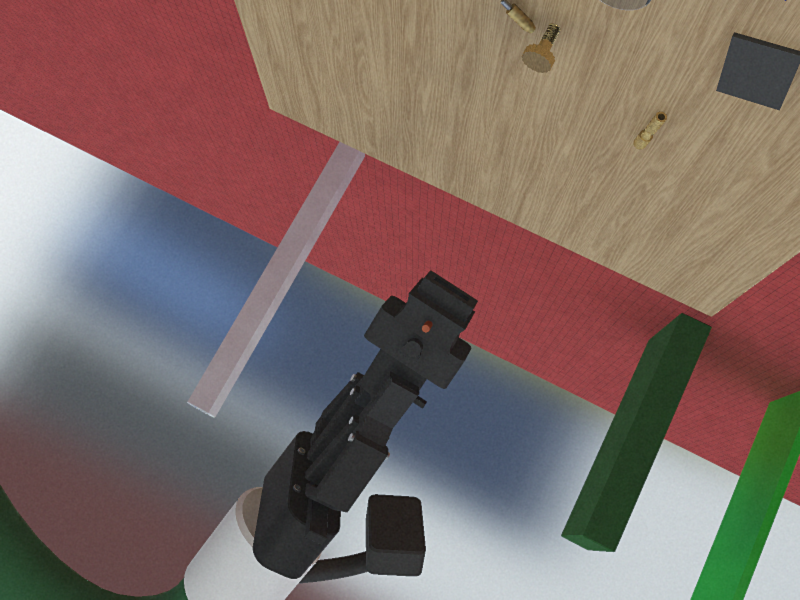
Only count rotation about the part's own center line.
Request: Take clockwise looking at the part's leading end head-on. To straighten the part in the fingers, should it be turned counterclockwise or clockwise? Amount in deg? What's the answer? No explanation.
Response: 19.4° counterclockwise
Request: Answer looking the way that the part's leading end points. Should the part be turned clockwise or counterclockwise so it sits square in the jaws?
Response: Clockwise
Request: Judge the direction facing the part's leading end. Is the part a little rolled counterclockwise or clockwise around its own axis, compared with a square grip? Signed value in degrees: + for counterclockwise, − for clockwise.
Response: -19.4
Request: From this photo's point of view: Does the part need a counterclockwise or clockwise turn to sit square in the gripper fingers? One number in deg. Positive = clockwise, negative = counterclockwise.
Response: -19.4
